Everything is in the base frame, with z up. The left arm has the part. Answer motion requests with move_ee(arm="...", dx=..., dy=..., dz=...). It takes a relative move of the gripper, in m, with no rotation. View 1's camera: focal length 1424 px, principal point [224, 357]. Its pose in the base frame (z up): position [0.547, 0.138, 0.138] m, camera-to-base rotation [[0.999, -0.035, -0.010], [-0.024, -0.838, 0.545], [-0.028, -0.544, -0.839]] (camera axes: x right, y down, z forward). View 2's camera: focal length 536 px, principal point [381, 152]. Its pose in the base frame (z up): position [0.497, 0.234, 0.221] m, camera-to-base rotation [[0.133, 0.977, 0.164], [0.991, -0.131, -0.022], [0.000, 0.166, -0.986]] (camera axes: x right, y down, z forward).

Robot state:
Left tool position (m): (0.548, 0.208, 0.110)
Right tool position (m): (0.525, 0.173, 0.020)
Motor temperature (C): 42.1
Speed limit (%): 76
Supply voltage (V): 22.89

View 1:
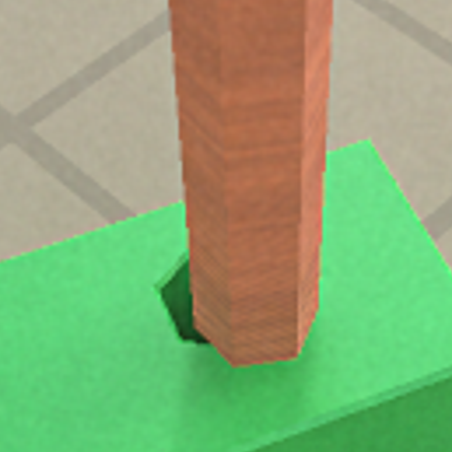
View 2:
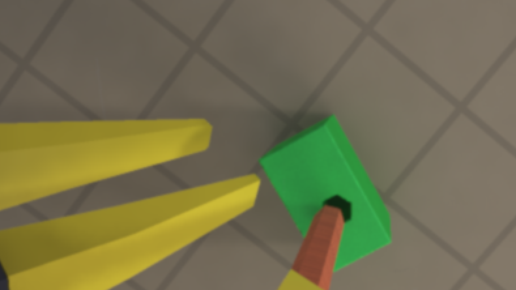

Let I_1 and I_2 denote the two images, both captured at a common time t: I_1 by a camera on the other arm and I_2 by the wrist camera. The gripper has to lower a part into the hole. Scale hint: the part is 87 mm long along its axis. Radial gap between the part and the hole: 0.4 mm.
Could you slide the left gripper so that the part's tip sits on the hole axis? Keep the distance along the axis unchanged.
move_ee(arm="left", dx=-0.003, dy=0.003, dz=0.000)

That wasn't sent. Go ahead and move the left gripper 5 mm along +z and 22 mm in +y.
move_ee(arm="left", dx=0.000, dy=0.022, dz=0.005)

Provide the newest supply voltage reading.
22.89 V
